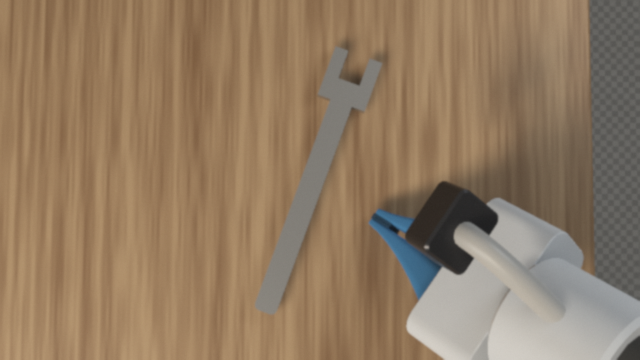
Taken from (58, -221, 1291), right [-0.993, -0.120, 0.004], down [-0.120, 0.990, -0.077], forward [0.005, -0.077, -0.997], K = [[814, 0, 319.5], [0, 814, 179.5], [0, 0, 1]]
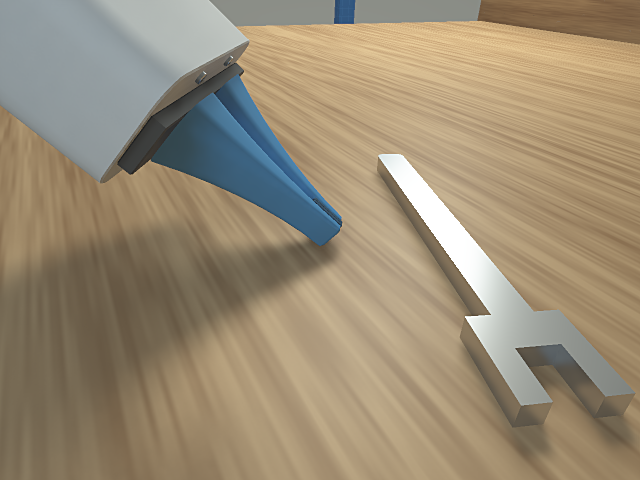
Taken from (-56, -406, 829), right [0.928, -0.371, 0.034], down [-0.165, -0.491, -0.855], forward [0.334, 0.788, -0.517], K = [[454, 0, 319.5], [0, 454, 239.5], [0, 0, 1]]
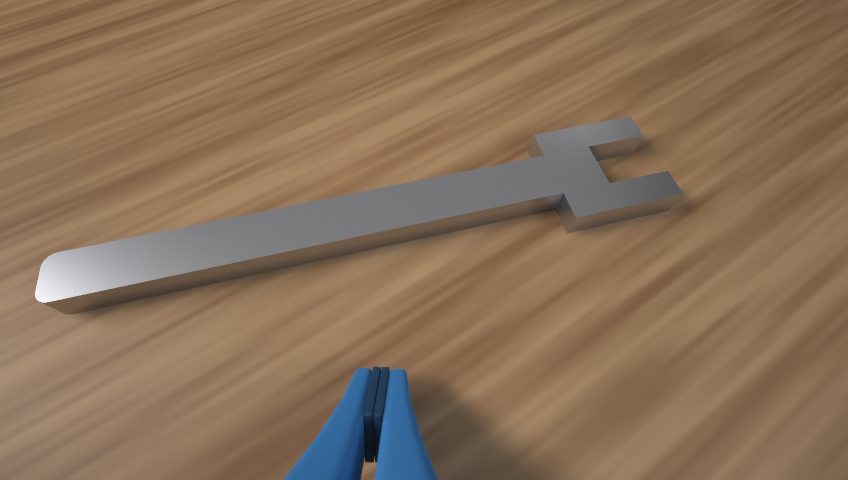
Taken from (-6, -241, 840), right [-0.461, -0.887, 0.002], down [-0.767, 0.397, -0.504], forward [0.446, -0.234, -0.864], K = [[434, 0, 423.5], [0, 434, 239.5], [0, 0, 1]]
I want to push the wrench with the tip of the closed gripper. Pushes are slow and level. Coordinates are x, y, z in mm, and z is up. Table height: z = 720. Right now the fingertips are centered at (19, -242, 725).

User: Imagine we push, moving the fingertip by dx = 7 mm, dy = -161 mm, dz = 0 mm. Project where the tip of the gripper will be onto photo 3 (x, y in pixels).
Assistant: (794, 150)

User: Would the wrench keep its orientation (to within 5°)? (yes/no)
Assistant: yes
